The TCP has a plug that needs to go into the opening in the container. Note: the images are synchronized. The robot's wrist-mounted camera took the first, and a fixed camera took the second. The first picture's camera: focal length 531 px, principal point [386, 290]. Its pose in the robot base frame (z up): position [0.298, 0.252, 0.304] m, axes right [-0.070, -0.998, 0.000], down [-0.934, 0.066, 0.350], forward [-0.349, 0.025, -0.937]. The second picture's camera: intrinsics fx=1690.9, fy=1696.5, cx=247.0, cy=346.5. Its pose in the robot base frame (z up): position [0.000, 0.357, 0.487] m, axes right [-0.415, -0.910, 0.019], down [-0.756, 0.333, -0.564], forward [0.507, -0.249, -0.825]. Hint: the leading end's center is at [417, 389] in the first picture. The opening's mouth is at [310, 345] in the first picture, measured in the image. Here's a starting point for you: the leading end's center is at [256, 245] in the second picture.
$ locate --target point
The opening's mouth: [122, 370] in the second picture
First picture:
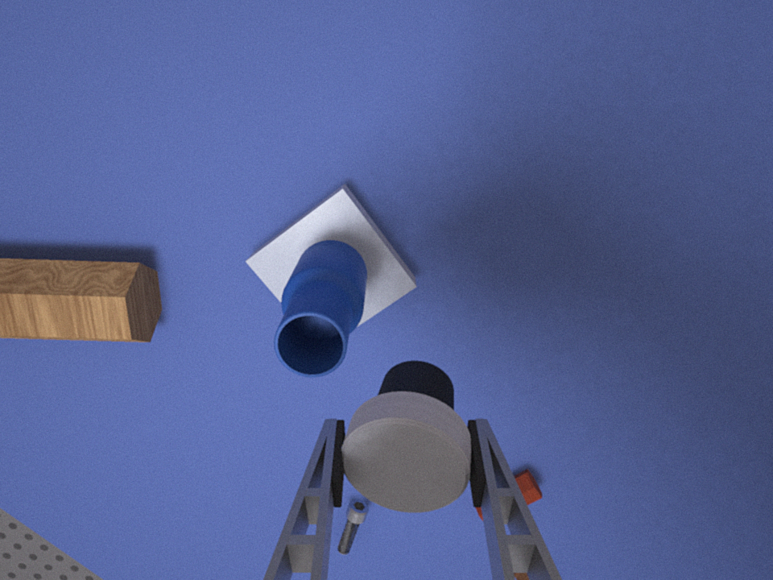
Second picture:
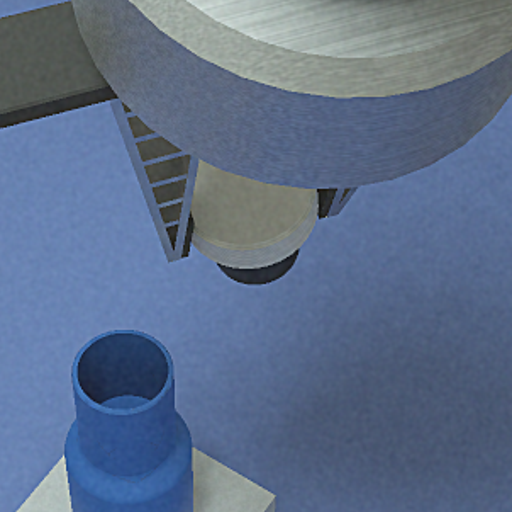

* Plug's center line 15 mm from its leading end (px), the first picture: [411, 426]
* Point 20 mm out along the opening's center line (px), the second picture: [119, 323]
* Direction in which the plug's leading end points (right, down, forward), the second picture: [0.08, 0.39, 0.92]
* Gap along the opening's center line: 32 mm
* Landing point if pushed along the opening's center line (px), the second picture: [253, 324]
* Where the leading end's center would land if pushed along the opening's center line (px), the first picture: [412, 340]

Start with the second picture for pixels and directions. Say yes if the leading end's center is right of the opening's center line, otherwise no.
Yes

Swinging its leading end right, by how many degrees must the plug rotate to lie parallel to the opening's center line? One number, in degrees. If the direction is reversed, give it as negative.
-6

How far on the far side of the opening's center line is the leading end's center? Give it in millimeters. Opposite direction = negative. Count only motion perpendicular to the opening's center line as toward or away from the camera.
13

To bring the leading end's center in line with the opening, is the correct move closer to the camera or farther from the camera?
Closer

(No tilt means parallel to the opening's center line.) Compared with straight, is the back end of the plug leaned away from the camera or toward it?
Toward the camera

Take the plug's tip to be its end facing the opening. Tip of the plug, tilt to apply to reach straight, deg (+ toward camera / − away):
11°
